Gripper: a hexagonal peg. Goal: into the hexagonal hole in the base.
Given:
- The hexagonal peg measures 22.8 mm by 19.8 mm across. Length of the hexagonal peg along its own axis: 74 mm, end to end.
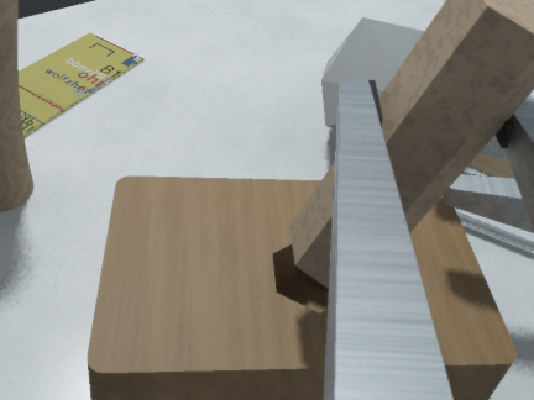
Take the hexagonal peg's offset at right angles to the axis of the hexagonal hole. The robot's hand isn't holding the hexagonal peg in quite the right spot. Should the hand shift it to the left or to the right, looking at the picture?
It should shift it to the left.
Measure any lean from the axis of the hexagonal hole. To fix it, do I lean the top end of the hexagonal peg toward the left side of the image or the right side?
Left side
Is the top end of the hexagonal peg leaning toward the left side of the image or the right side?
Right side
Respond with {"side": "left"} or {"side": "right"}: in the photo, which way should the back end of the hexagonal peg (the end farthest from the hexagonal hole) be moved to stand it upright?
{"side": "left"}
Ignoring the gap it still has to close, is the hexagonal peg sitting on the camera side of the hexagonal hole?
Yes
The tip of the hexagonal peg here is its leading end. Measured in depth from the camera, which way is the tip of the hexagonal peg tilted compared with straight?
Toward the camera
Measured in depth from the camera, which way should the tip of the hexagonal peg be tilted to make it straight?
Away from the camera
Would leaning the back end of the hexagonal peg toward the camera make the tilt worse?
No
